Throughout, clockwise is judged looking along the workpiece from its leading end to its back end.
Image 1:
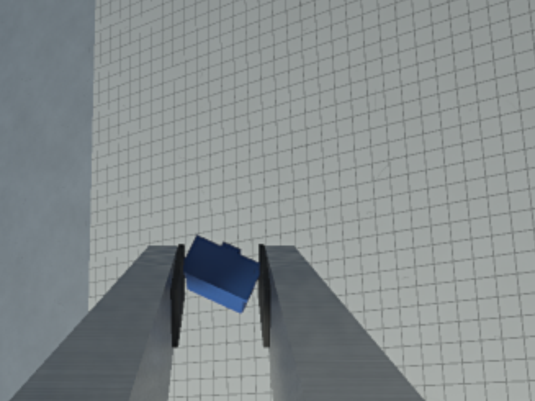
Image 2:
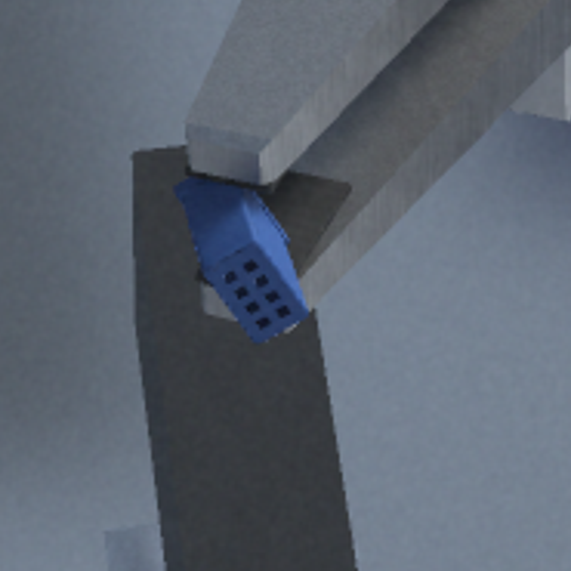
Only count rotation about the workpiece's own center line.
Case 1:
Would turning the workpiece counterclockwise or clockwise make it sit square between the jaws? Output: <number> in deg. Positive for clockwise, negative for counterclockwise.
25
